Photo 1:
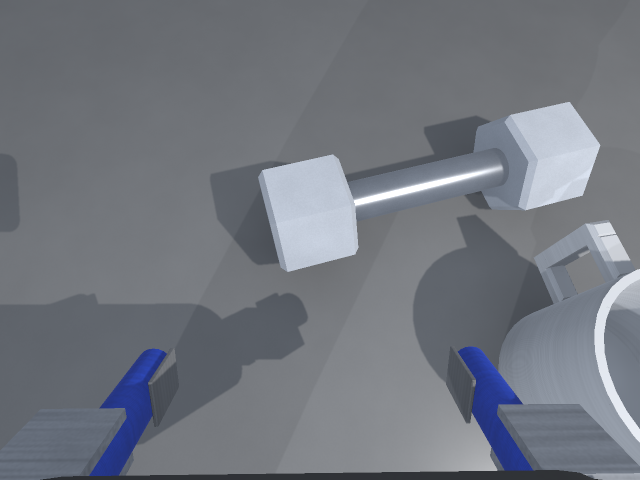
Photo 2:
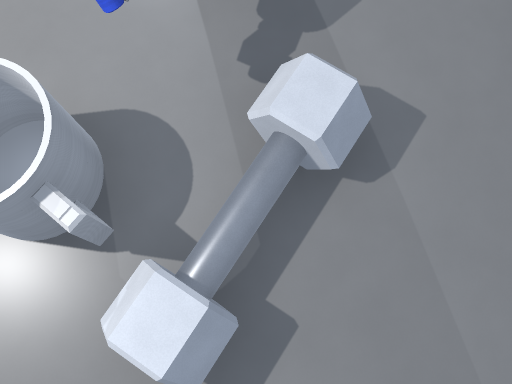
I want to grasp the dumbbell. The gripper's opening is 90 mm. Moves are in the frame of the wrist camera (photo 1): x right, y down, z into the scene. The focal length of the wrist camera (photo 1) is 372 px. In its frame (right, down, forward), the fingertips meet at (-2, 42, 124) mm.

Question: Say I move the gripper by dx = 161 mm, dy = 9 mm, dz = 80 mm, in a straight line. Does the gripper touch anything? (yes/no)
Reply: yes
